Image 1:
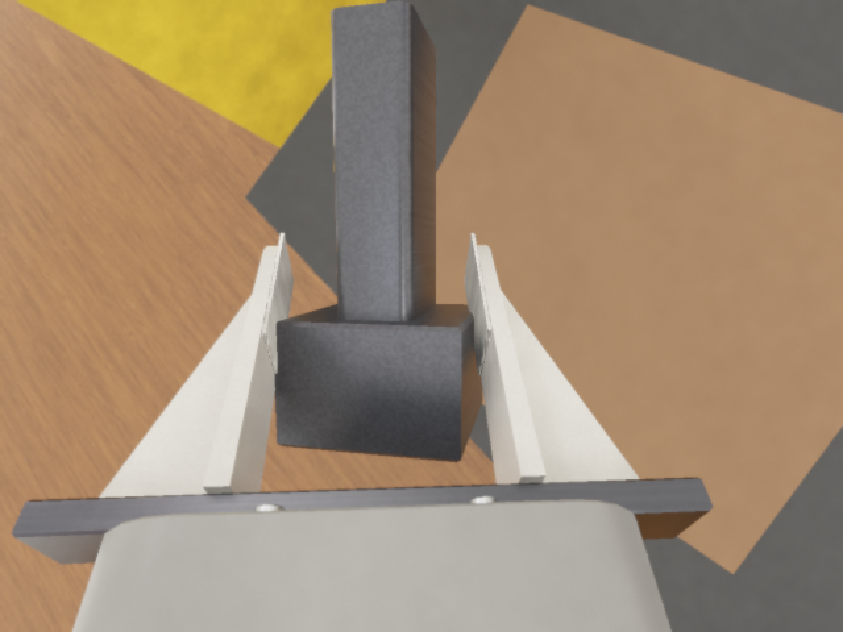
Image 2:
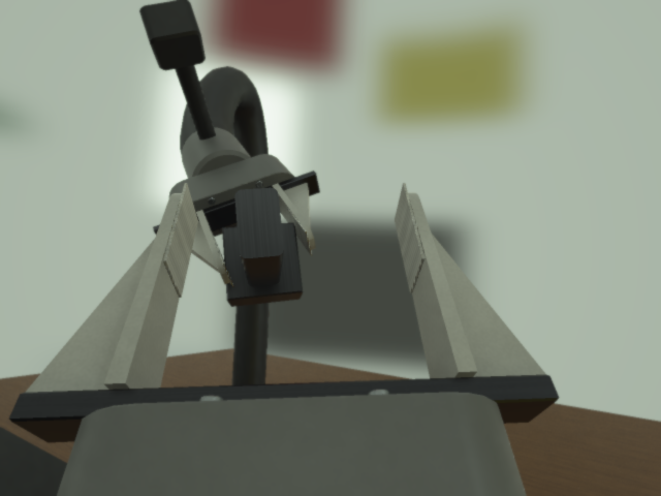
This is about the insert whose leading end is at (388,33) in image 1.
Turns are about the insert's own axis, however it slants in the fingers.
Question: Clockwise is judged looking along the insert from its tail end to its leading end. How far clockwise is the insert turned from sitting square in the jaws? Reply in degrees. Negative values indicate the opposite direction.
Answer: -17
